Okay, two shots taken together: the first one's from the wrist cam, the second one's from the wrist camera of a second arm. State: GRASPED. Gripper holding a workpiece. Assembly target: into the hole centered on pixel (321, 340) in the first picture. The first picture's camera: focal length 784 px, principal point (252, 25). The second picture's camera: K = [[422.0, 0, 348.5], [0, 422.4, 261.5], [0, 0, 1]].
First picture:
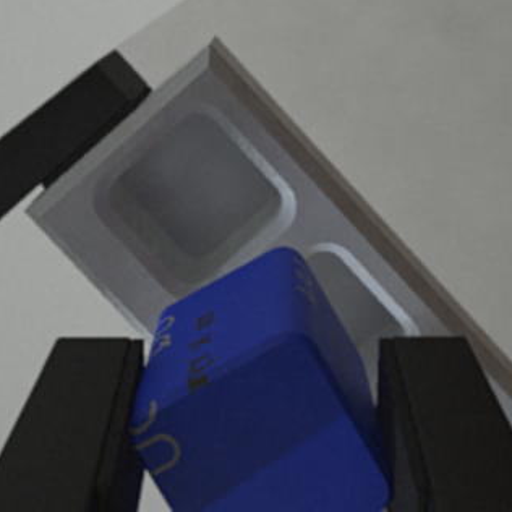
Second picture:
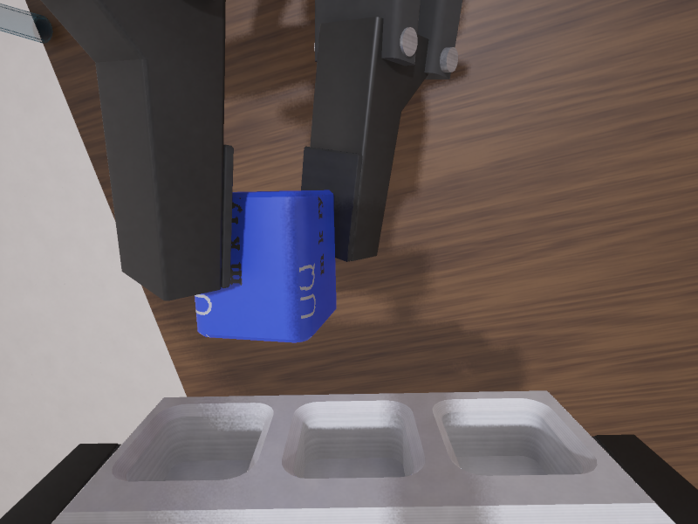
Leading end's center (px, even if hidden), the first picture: (261, 344)
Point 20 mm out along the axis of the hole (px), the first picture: (333, 413)
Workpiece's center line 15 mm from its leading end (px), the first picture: (261, 411)
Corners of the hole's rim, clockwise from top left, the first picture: (225, 335), (327, 246), (418, 345), (315, 432)
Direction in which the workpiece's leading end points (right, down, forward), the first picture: [0.01, -0.08, 1.00]
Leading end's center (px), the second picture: (272, 321)
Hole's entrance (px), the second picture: (353, 433)
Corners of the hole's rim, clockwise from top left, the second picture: (304, 406), (401, 404), (416, 469), (290, 471)
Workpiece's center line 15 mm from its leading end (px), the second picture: (268, 242)
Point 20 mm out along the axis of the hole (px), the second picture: (351, 336)
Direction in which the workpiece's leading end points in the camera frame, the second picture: [0.02, 0.98, 0.18]
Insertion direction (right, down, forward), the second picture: [0.02, 0.98, 0.18]
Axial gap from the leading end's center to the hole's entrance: 23.1 mm
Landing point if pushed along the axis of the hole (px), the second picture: (278, 434)
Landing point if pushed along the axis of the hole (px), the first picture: (260, 272)
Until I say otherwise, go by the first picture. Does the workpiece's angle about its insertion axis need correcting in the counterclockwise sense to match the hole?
Yes.
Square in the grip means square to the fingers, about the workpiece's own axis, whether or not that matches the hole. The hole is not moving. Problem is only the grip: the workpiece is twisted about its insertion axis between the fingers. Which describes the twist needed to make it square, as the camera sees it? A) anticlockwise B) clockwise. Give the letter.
B
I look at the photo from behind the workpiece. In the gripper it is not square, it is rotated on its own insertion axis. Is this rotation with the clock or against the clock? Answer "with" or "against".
against
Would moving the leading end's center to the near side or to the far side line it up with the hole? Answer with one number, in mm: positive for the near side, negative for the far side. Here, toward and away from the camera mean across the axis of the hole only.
-11.9
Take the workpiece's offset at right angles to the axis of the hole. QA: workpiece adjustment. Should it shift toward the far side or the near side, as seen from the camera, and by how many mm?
Far side, 11.9 mm
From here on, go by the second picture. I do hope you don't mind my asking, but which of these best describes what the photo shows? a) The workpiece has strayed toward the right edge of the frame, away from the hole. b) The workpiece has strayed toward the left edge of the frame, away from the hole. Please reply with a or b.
b
